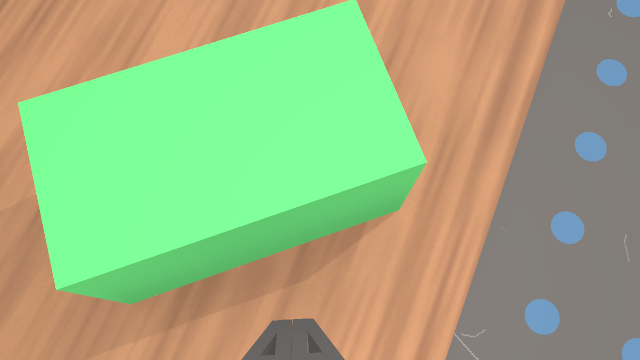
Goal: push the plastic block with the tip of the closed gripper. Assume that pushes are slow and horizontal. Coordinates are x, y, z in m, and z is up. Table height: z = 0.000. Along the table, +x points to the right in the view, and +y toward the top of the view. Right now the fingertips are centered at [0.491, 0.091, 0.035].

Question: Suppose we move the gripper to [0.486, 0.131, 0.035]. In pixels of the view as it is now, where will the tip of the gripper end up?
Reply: [274, 169]

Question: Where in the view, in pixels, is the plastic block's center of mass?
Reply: [234, 163]

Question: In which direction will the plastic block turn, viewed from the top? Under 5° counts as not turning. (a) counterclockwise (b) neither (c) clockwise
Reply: a

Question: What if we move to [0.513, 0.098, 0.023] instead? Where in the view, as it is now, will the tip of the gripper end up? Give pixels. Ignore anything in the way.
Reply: [381, 308]
